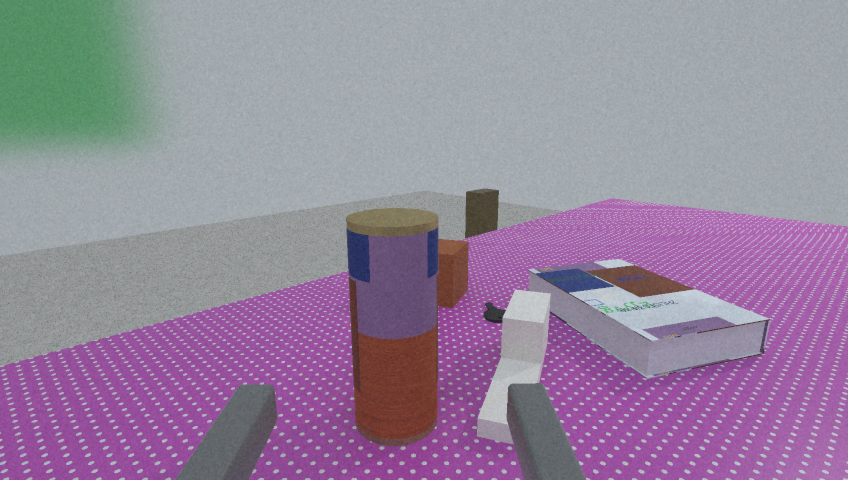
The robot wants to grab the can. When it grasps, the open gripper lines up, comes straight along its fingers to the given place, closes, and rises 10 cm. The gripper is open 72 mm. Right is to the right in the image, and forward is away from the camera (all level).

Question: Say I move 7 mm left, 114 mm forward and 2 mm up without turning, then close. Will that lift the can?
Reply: No
